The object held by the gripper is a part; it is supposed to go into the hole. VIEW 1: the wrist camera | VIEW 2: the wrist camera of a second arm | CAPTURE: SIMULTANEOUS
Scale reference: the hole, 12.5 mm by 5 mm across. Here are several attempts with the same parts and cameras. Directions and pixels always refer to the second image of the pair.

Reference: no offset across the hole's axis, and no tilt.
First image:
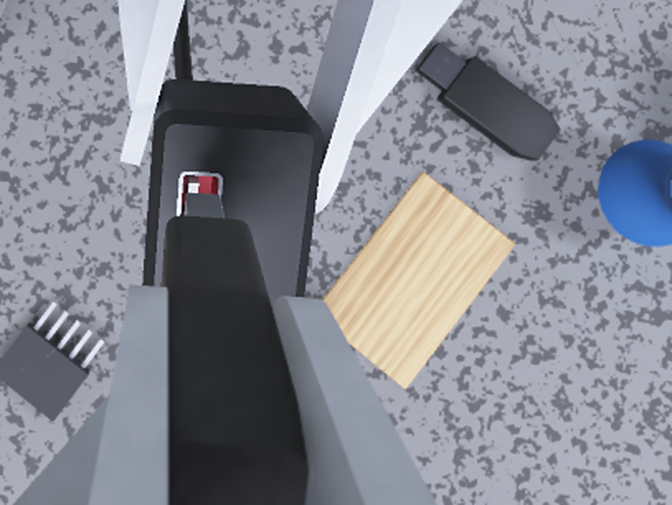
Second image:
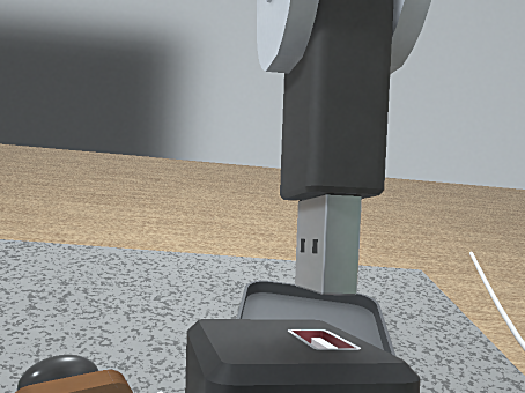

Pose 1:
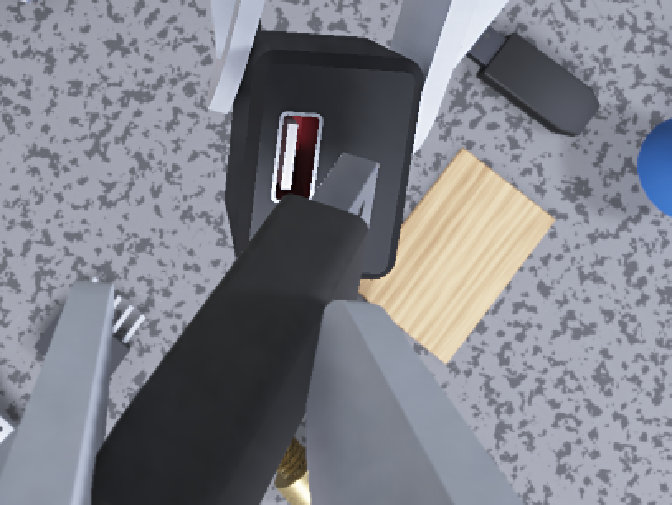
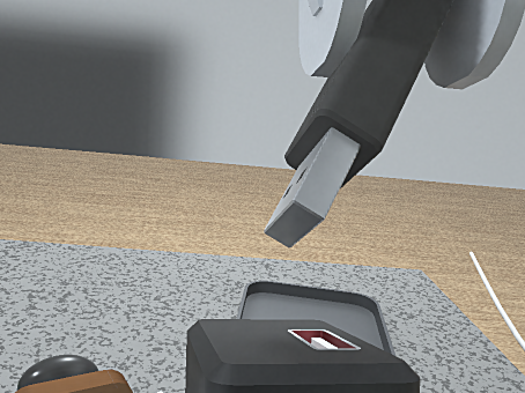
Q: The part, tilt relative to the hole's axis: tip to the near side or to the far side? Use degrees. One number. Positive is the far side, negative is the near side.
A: -28
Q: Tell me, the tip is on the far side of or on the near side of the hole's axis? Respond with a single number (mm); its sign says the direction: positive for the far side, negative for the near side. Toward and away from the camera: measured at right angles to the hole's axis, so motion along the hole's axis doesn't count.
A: -1
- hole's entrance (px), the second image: (321, 339)
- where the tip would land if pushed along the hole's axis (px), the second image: (286, 338)
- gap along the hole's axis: 14 mm

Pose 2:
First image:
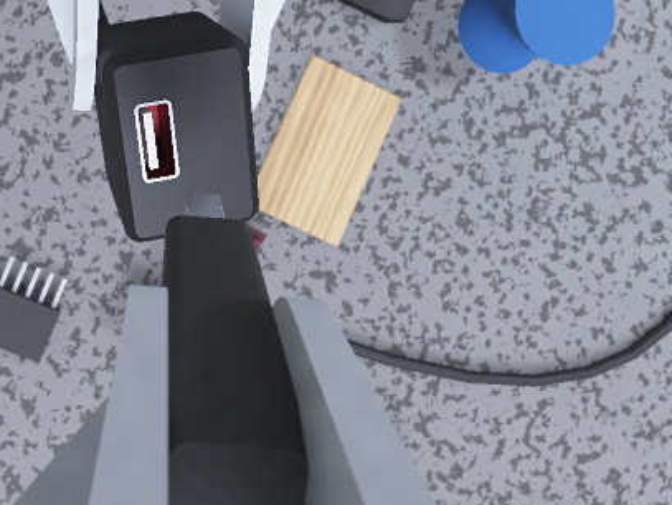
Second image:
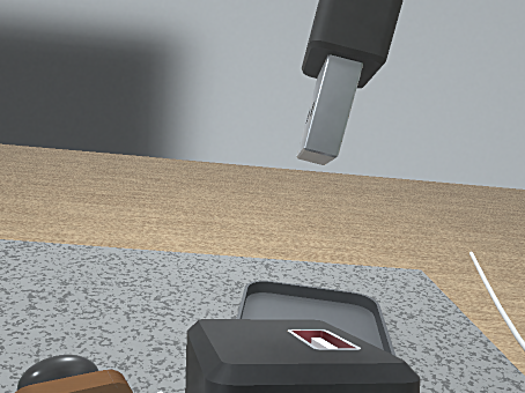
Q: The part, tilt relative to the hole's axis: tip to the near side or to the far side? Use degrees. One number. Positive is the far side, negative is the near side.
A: 2
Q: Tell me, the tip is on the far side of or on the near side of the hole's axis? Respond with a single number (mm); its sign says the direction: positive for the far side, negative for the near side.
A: 4
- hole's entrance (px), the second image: (321, 339)
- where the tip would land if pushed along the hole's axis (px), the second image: (307, 332)
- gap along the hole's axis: 24 mm

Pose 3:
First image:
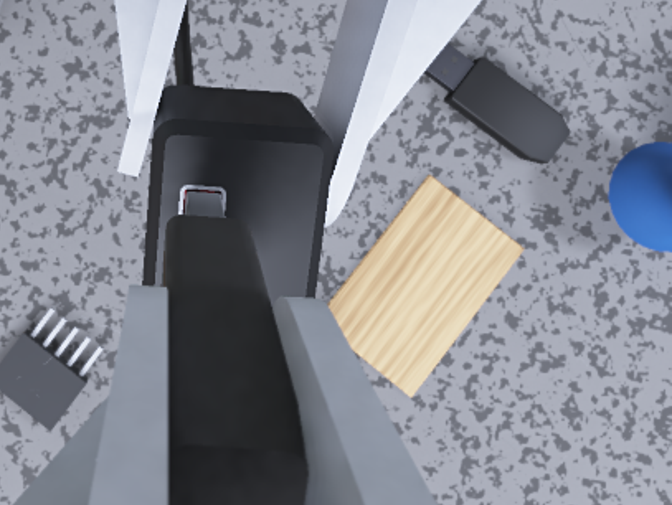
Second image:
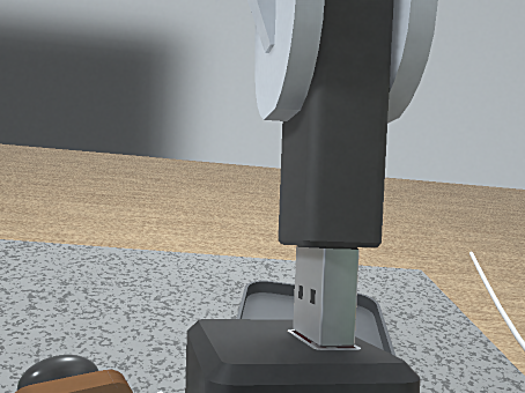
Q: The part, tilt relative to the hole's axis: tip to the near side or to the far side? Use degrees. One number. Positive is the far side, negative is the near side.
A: 0
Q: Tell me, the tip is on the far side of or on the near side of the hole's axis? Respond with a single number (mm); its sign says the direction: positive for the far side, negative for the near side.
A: 0
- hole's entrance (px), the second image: (321, 339)
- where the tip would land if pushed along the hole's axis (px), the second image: (321, 339)
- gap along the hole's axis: 0 mm

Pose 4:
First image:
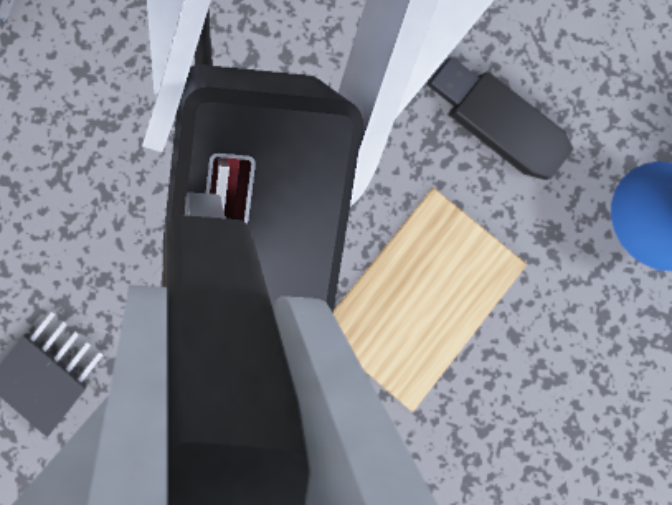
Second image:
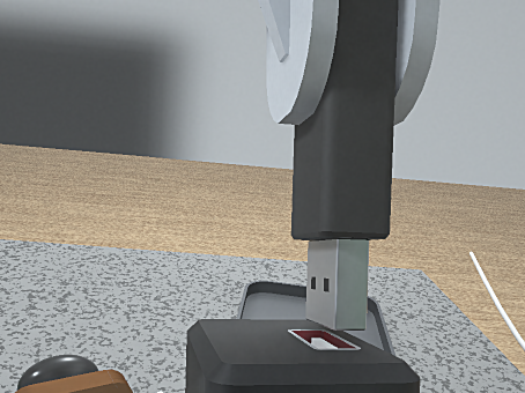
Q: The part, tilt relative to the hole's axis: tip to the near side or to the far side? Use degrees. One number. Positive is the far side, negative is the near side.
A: -2
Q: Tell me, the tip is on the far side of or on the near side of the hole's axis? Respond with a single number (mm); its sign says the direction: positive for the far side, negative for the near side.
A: 5
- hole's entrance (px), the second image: (321, 339)
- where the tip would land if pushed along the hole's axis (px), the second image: (333, 333)
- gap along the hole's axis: 1 mm
